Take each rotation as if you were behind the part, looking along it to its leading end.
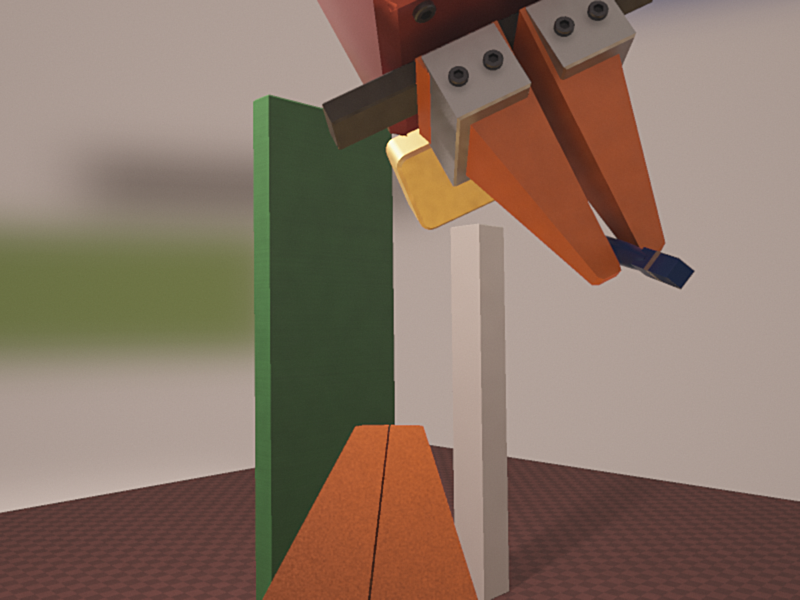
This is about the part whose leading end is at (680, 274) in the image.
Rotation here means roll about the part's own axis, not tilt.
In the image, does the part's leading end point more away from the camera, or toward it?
Toward
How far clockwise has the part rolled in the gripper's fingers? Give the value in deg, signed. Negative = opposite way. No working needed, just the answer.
30
